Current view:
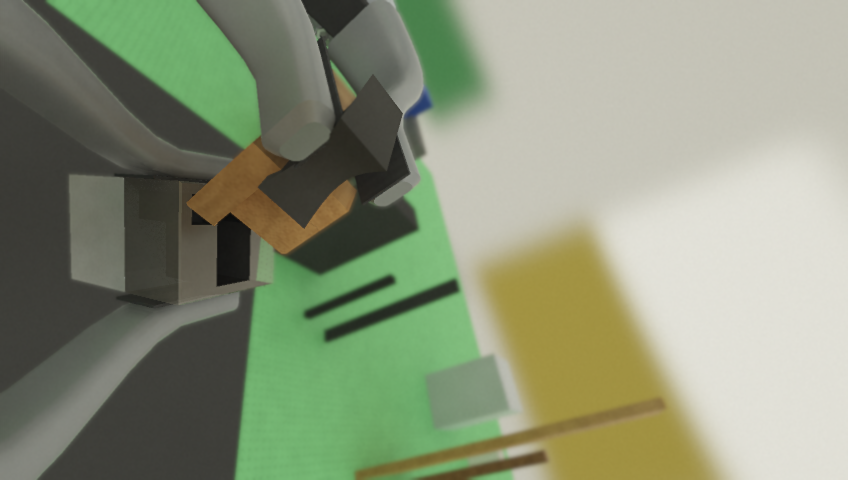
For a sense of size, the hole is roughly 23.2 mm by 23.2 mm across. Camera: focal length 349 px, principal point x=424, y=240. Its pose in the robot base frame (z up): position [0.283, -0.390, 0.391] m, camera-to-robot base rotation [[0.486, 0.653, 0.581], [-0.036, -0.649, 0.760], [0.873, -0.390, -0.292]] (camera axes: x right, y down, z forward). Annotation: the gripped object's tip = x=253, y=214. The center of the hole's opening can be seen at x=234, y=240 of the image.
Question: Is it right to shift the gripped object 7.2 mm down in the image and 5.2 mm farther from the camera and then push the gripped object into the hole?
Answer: No. Tilt the gripped object's back end 33° down in the image and 7° farther from the camera, pivoting on its tip. Twist it 38° clockwise, as seen from its back end. Then make that move, and guide it straight in.
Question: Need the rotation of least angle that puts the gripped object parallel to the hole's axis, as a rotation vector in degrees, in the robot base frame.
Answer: [21, 25, 3]
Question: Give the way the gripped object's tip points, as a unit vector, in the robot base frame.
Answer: [0.13, 0.02, -0.99]
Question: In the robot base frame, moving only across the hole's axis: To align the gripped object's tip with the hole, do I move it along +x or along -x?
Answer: +x
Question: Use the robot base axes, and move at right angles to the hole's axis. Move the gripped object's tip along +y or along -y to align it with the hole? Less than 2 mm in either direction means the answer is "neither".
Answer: neither
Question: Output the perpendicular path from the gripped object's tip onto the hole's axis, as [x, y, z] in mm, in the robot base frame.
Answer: [8.1, -1.3, -3.4]
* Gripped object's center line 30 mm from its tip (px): x=343, y=143
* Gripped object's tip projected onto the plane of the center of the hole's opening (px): x=220, y=210
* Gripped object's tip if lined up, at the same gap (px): x=266, y=244
